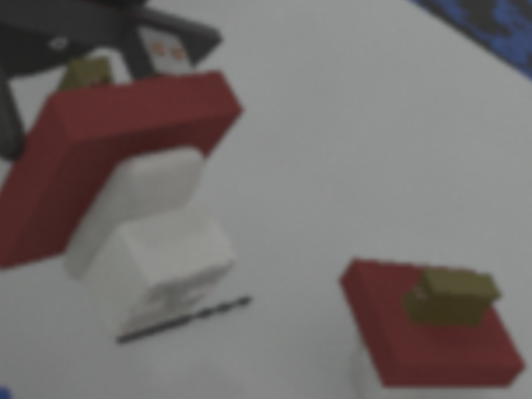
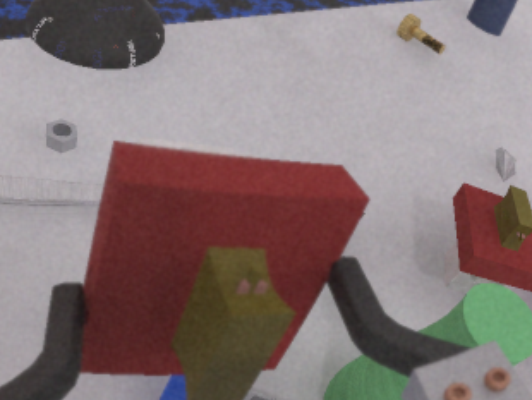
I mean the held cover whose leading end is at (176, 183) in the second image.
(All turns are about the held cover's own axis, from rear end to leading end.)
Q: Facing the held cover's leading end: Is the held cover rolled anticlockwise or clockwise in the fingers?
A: anticlockwise
